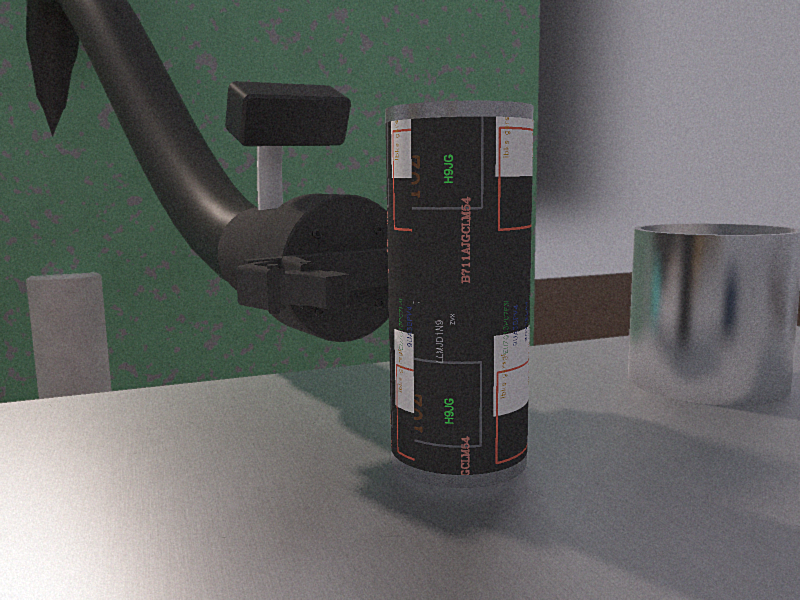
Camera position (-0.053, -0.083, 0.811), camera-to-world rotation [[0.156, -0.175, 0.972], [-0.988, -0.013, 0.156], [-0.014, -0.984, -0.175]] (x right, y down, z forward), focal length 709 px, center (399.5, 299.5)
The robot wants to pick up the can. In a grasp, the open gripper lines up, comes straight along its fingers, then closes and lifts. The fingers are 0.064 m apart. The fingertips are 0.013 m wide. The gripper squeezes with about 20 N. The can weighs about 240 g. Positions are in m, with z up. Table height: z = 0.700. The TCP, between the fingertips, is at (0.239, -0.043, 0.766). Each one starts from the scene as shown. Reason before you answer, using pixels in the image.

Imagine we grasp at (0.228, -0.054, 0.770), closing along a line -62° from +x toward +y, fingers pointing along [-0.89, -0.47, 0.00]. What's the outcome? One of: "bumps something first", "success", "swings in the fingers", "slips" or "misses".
Open fingertips: (362, 281) and (510, 272)
Their height above the table: 0.070 m
Way in: clear.
The fingers overlap it by 0.007 m from their tips.
They meet a corner or a slope.
That's too steep for friction to hold.
Answer: slips

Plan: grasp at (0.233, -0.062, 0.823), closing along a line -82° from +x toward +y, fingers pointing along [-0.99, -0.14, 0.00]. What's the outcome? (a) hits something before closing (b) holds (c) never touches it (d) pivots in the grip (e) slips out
Open fingertips: (379, 142) and (542, 140)
Their height above the table: 0.123 m
Way in: clear.
The fingers overlap it by 0.005 m from their tips.
They meet a corner or a slope.
That's too steep for friction to hold.
Answer: e
